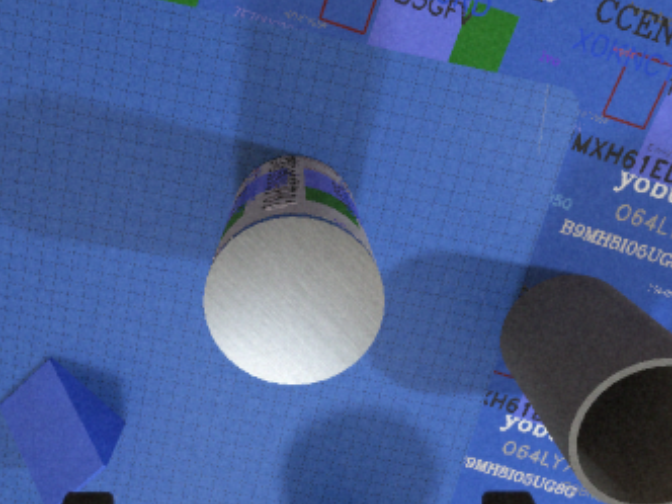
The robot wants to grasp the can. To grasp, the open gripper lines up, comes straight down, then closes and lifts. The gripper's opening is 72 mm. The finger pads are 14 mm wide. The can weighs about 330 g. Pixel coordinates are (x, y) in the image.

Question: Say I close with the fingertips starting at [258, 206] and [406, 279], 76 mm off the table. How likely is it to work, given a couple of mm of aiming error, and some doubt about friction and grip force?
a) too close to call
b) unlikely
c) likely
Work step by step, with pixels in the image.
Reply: Way in: a finger hits the can at [238, 255].
Answer: b
